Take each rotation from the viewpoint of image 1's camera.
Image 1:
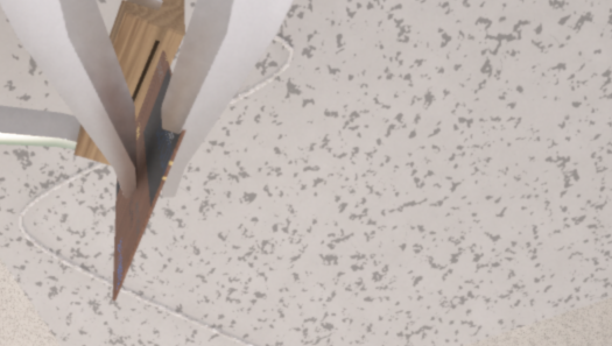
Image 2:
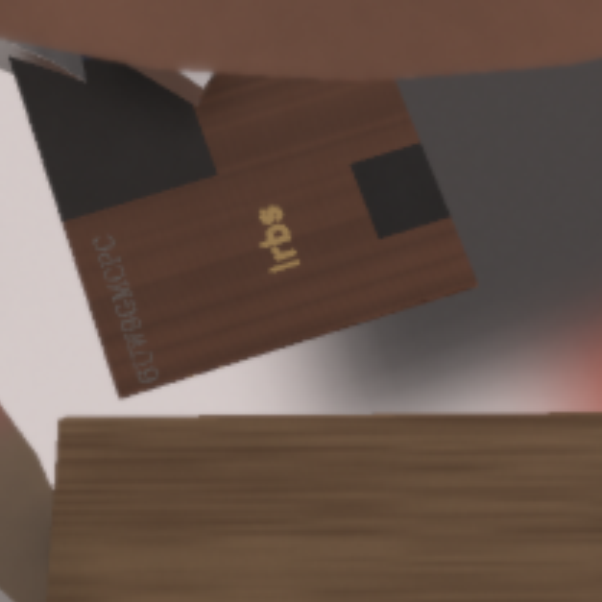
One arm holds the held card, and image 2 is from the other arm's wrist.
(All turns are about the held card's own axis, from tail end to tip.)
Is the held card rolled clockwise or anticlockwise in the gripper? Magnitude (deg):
clockwise, 21°
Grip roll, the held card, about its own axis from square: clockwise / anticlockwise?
clockwise
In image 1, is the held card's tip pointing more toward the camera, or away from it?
away
